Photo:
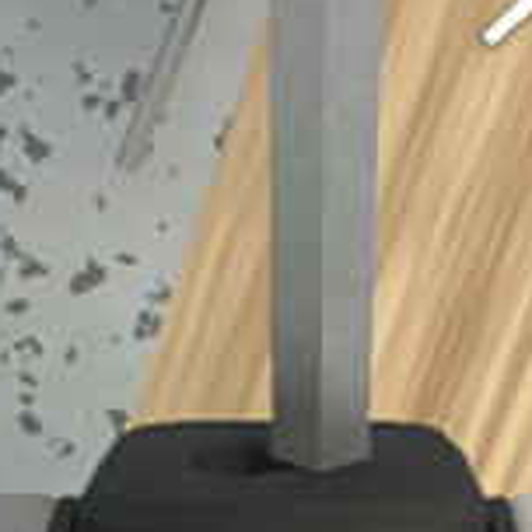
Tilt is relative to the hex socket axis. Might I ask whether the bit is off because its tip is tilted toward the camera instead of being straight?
No
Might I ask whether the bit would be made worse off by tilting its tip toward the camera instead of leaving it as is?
No
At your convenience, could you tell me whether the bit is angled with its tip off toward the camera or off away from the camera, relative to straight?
Away
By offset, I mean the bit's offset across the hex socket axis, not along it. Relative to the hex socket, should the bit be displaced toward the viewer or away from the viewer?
Away from the viewer
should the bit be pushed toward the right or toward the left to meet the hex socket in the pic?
toward the left
